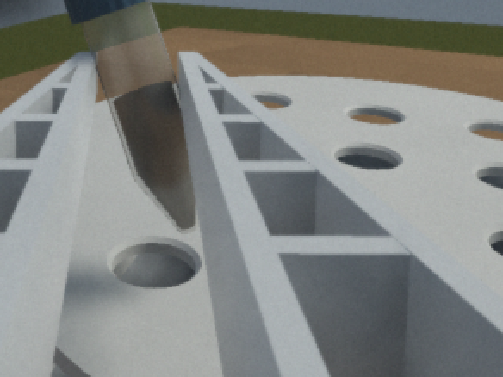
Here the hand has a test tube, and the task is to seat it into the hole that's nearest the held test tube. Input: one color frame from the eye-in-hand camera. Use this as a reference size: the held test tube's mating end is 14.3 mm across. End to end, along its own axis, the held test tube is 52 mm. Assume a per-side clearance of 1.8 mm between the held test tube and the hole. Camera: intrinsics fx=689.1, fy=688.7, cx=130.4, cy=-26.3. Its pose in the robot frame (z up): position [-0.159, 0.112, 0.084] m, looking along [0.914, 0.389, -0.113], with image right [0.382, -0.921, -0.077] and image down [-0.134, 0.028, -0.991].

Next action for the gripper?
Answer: Swing the test tube's rear end 19° right and 9° toward the camera, pivoting on its tip. Shift the test tube 7.1 mm left and 8.8 mm away from the camera. Then push it straight in.
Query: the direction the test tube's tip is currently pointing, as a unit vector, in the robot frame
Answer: [-0.03, -0.28, -0.96]
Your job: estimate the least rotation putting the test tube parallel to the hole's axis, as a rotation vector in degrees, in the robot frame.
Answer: [21, -2, 0]
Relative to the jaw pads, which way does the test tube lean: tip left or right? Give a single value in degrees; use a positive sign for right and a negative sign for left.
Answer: 19
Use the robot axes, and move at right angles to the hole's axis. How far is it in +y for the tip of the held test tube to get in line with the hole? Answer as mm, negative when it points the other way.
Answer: 9.5
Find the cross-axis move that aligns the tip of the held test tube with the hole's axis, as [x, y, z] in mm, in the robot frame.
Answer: [6.0, 9.5, 0.8]
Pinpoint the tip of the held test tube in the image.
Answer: (189, 230)
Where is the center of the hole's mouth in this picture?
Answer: (153, 260)
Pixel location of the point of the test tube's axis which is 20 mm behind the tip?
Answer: (156, 133)
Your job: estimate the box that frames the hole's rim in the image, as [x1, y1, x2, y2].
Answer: [111, 238, 196, 285]
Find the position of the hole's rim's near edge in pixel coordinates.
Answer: (152, 285)
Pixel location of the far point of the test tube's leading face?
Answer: (189, 226)
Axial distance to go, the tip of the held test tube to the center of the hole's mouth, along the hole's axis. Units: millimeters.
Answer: 12.0 mm
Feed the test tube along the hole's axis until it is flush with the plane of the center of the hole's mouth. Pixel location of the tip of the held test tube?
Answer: (188, 286)
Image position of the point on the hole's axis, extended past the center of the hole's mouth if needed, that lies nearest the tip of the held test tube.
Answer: (154, 207)
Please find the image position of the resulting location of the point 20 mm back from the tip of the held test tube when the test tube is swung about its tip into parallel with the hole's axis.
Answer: (190, 132)
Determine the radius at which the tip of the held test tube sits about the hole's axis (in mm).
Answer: 11.3 mm
